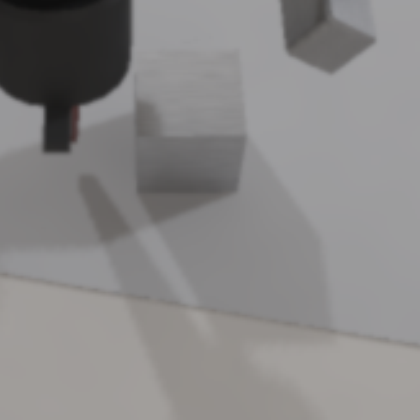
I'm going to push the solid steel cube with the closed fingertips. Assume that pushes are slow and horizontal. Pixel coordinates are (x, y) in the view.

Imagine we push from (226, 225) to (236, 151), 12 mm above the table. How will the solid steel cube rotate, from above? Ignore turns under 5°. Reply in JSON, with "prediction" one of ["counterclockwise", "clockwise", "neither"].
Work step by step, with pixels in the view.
In the view, it goes mostly up.
The center of mass is at (187, 122). Projected to the push's height, it's at (186, 134).
The push's line passes right of the center of mass.
Pushing up, right of the center of mass, turns it counterclockwise.
Answer: {"prediction": "counterclockwise"}
